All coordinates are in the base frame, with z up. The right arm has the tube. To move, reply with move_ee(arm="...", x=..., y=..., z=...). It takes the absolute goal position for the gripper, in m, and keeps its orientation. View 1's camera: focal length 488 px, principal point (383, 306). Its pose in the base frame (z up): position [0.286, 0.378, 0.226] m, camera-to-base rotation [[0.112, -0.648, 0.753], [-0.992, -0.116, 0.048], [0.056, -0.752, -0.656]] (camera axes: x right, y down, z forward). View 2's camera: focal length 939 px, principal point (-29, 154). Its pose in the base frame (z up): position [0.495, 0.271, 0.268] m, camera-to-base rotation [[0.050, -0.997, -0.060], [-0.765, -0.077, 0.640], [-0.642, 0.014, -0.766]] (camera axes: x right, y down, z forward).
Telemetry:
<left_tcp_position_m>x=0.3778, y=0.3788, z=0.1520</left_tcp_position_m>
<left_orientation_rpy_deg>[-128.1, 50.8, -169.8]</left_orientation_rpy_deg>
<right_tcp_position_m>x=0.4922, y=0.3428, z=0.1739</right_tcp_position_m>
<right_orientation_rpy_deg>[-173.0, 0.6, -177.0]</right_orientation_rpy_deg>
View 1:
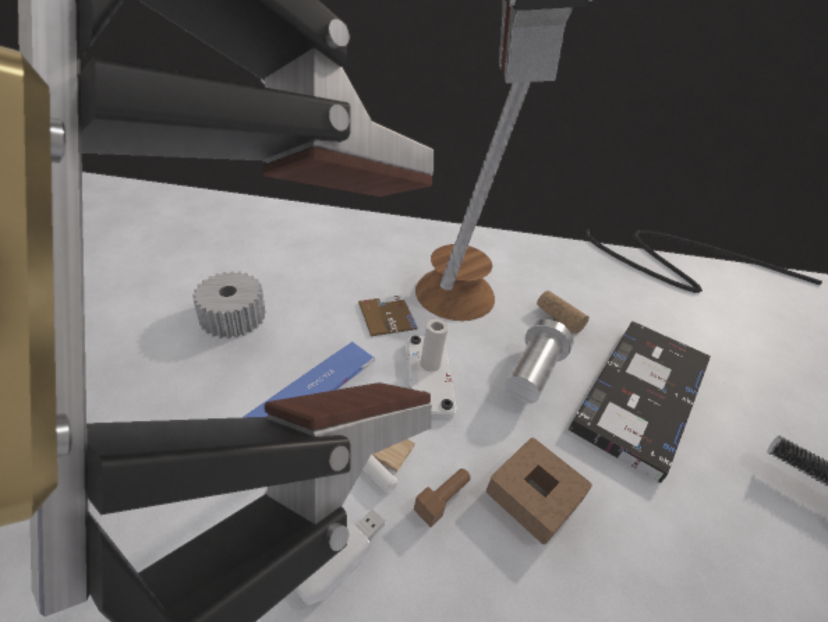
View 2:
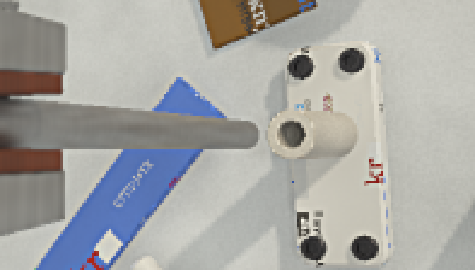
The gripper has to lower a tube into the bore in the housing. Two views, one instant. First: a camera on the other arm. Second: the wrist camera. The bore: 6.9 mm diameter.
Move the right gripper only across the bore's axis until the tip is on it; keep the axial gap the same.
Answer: move_ee(arm="right", x=0.4923, y=0.3437, z=0.1739)
